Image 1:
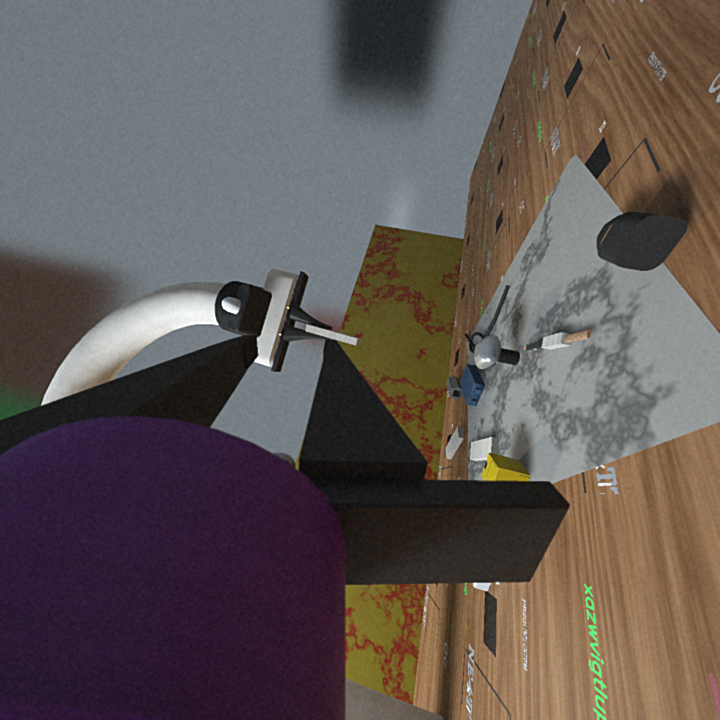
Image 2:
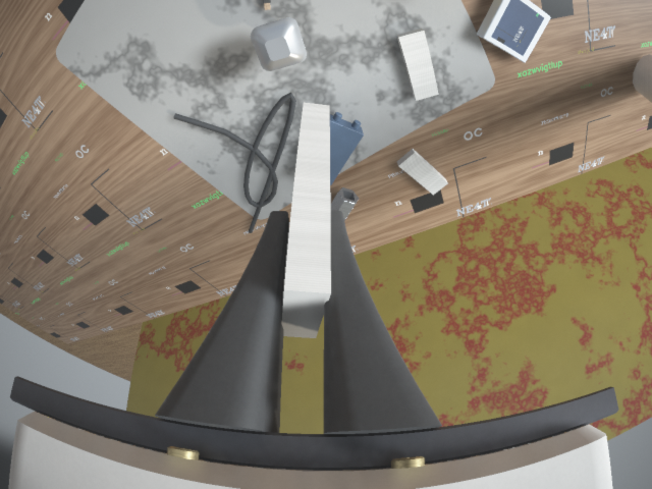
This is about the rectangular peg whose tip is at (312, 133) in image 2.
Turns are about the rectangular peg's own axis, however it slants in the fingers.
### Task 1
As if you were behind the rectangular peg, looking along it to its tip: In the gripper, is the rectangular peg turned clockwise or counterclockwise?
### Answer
Clockwise
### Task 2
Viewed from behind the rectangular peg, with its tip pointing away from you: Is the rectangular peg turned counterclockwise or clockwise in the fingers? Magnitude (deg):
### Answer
Clockwise, 9°
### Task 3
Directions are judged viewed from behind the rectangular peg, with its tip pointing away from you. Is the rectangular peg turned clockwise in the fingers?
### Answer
Yes
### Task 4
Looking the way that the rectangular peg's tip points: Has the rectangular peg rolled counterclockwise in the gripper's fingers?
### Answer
No
